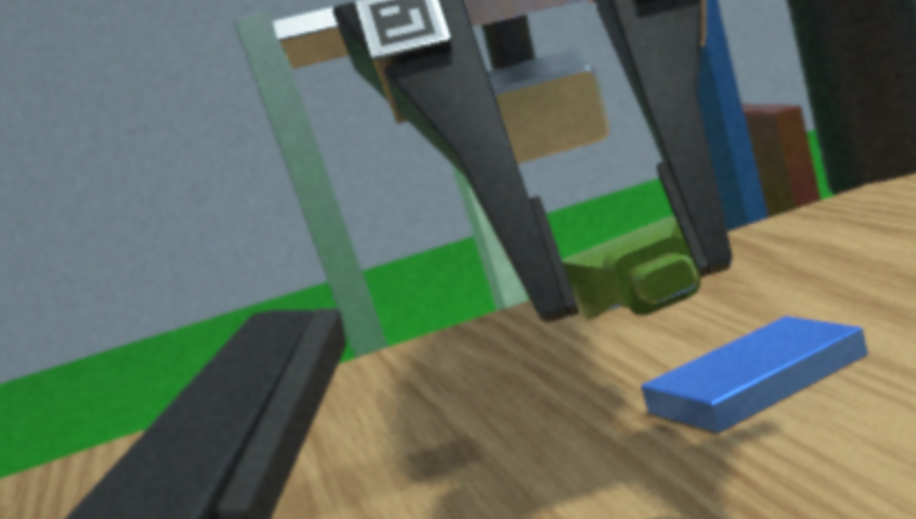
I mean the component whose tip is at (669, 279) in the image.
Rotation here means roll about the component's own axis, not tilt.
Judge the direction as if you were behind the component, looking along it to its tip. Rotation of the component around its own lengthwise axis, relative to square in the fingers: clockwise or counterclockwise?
Clockwise
